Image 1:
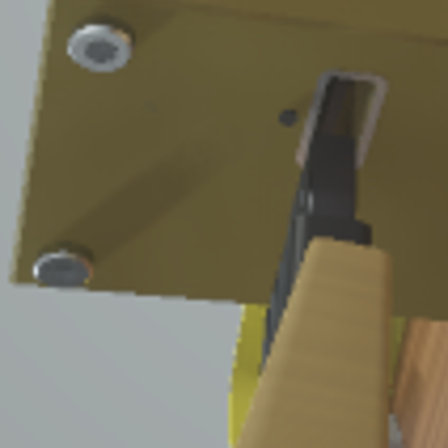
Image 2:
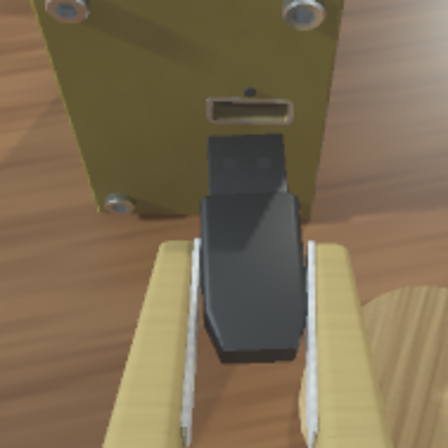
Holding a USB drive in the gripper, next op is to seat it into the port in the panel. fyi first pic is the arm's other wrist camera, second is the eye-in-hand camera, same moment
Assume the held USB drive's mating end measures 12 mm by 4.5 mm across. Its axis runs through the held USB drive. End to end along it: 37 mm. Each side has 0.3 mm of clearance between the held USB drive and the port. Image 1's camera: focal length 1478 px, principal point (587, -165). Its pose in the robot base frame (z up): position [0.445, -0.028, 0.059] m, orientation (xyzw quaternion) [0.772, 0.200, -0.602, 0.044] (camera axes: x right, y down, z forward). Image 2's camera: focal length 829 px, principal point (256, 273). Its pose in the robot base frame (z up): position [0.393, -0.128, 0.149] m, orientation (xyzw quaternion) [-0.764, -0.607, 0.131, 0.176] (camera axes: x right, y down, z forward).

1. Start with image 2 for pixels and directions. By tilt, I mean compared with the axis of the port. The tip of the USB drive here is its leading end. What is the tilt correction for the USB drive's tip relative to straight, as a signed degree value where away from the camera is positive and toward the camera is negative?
-2.1°
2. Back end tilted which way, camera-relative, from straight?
Toward the camera.
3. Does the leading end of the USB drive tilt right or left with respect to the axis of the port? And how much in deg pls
4.4° left
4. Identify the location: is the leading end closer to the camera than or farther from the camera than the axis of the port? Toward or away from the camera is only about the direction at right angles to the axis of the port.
Closer
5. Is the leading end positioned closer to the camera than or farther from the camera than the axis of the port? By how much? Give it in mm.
1.6 mm closer
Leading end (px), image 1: (323, 178)
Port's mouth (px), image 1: (341, 122)
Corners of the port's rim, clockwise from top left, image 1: (328, 75), (379, 82), (352, 166), (304, 161)
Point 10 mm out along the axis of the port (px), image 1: (340, 198)
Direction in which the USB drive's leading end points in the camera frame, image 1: [-0.11, -0.51, 0.85]
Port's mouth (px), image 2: (249, 111)
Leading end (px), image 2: (245, 142)
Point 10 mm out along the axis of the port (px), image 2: (248, 162)
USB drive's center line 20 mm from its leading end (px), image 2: (251, 250)
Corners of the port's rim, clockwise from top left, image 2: (211, 101), (288, 103), (287, 121), (212, 119)
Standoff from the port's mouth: 7.2 mm
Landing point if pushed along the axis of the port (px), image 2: (246, 105)
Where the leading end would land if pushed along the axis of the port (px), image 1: (324, 124)
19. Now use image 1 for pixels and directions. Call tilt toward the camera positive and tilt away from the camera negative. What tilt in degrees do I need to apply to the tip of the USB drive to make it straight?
+4.7°
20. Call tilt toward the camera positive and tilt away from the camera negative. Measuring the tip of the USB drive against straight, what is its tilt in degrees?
-4.7°
